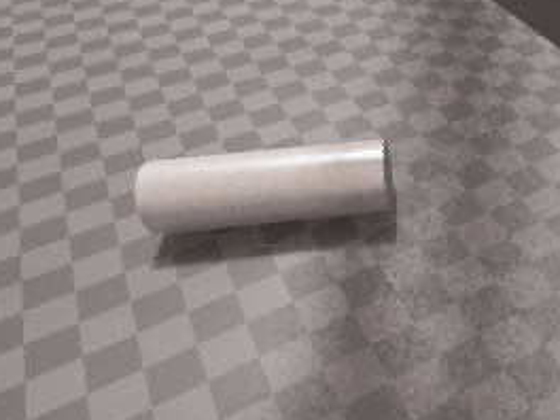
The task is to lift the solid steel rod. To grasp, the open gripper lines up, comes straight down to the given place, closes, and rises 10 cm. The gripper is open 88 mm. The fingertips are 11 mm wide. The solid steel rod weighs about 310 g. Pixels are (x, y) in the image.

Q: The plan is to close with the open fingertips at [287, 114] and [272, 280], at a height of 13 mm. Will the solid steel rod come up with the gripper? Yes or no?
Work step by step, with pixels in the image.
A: Way in: clear.
The fingers overlap it by 12 mm from their tips.
Width at the pads: 26 mm
Once gripped, the pads press on it about 5° from head-on.
Weight: about 310 g
Center of mass: [274, 186], 2 mm horizontally from the middle of where it's gripped
The pads can hold that.
Answer: Yes
